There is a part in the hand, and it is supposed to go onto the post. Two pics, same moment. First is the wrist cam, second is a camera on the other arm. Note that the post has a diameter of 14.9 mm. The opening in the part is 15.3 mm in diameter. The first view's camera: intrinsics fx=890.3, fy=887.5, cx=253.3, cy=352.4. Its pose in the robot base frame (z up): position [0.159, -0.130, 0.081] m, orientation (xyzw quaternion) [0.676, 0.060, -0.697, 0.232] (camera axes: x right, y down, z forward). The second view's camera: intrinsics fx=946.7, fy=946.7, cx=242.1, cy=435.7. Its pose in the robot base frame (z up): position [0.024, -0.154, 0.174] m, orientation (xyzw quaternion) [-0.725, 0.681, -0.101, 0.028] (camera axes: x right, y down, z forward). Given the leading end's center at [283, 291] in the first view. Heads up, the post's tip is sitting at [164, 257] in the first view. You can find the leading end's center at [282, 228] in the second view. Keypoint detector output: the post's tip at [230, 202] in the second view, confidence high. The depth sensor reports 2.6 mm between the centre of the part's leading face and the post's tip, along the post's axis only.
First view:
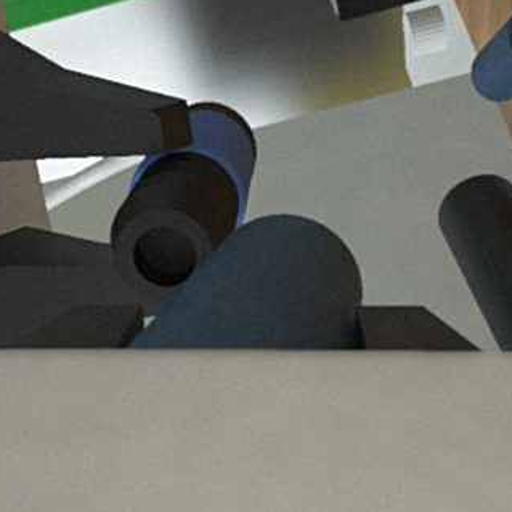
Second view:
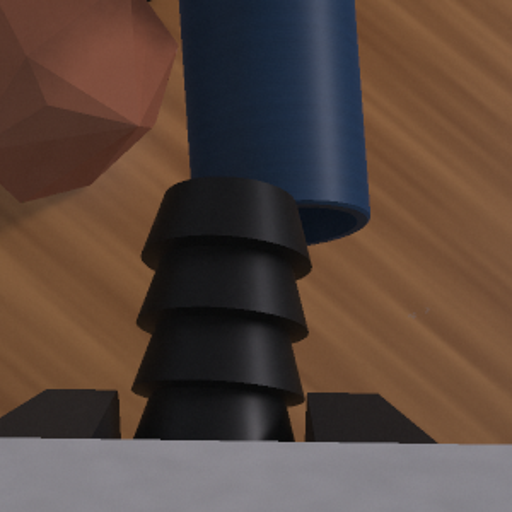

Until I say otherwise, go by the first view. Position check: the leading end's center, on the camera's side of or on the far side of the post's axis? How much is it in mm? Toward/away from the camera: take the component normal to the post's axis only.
0.1 mm to the far side
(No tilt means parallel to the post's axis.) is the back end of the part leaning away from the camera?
no
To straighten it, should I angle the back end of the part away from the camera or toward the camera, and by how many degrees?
Away from the camera, 5 degrees
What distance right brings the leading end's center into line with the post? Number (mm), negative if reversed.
-14.3
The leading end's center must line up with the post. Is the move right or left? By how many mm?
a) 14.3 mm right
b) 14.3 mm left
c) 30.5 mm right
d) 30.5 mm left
b
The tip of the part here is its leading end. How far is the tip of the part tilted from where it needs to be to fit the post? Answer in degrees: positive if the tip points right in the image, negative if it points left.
+7°
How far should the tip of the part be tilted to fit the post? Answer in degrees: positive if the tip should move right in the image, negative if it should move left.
-7°
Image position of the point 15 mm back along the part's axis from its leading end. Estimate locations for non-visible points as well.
[267, 328]
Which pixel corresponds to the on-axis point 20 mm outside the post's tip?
[137, 323]
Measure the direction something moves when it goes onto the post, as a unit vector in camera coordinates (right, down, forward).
[0.04, -0.42, 0.91]
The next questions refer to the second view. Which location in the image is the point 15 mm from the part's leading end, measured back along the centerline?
[272, 84]
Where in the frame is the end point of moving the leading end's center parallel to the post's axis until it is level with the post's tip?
[280, 253]
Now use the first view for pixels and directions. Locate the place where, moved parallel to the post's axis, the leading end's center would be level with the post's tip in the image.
[284, 283]
